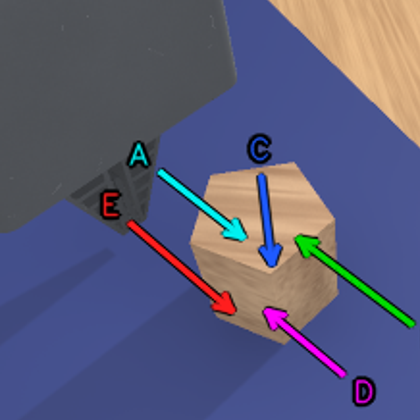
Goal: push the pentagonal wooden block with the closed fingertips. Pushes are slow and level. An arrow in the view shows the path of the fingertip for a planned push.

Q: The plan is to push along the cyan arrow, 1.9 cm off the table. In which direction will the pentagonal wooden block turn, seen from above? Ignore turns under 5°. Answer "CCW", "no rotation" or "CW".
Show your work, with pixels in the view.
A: The push goes from [160, 172] to [242, 236].
In the view, it goes mostly right.
The center of mass is at [268, 254]. Projected to the push's height, it's at [269, 258].
The push's line passes through the center of mass.
Pushing right, through the center of mass, slides it with almost no turn.
Answer: no rotation
